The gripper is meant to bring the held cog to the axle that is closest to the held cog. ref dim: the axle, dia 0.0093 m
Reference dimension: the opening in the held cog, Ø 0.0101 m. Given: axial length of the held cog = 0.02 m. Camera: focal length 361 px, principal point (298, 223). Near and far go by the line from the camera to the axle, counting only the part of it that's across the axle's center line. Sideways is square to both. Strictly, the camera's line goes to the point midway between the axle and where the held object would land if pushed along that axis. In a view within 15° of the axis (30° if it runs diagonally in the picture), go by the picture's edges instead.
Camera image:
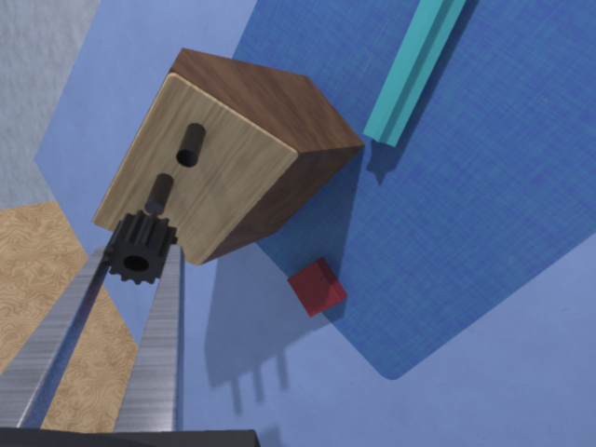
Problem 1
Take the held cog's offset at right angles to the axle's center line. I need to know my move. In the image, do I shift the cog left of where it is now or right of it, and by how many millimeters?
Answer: Left of it, 1.4 mm
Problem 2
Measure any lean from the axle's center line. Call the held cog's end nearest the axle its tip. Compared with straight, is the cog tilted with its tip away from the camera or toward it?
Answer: It's tilted with its tip away from the camera.
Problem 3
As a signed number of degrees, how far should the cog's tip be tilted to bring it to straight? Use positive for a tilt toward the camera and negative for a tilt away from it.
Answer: +5°
